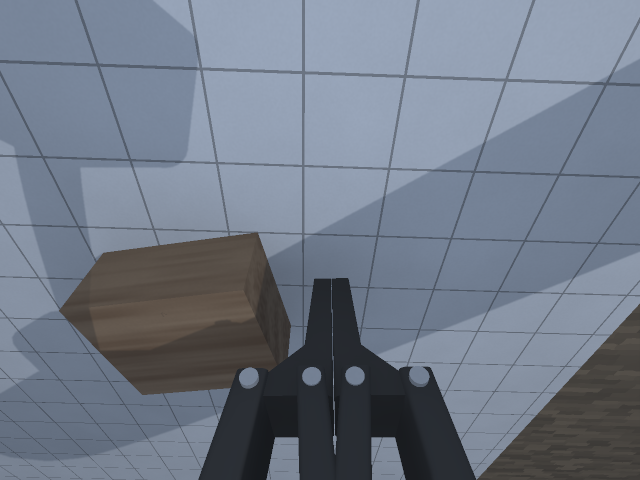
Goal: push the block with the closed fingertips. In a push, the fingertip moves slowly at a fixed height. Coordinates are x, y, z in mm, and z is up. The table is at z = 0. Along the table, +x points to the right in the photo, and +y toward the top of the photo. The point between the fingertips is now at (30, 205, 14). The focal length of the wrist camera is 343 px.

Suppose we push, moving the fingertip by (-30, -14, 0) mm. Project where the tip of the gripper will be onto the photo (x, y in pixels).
(249, 327)

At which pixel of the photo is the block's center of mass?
(196, 319)

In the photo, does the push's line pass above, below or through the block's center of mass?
Below it

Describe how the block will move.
It slides, and turns clockwise by about 10° (seen from above).

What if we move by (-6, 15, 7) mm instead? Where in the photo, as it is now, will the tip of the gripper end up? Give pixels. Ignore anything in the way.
(312, 286)

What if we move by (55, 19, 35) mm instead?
(576, 367)
